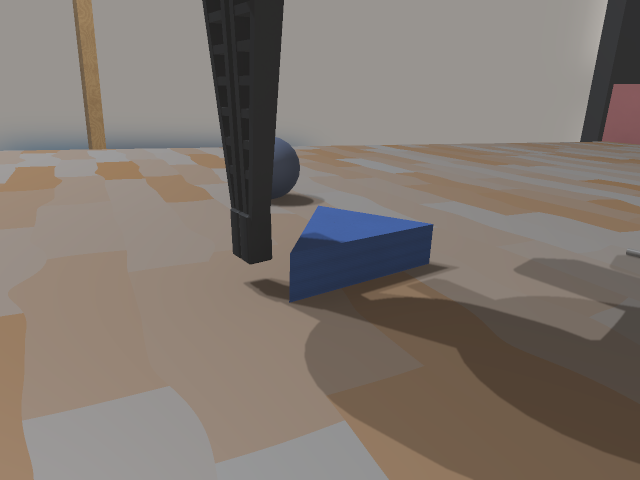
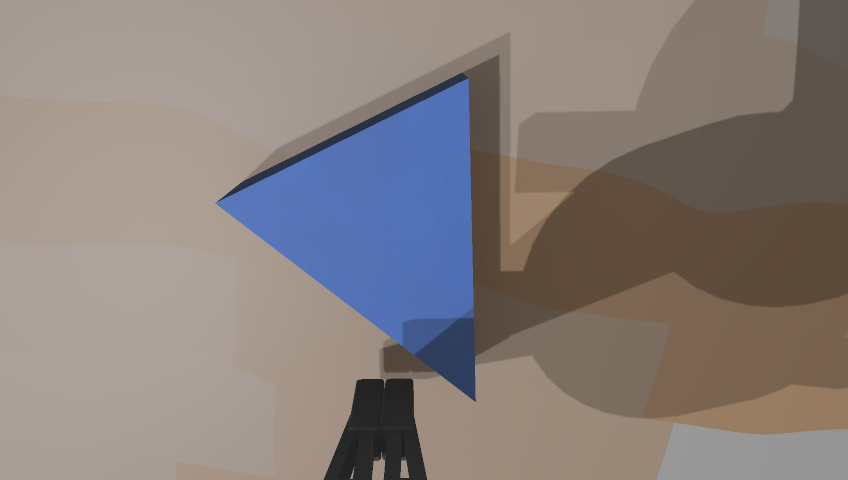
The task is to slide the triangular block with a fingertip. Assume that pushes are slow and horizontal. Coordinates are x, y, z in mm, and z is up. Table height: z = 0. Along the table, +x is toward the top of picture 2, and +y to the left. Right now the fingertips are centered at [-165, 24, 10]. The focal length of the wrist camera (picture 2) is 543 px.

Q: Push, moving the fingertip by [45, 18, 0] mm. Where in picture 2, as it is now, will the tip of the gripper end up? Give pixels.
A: [292, 209]

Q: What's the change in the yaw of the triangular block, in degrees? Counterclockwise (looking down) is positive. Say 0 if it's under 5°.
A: -15

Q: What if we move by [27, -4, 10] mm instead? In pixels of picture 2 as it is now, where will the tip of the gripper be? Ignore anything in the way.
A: [400, 308]

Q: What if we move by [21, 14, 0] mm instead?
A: [317, 311]
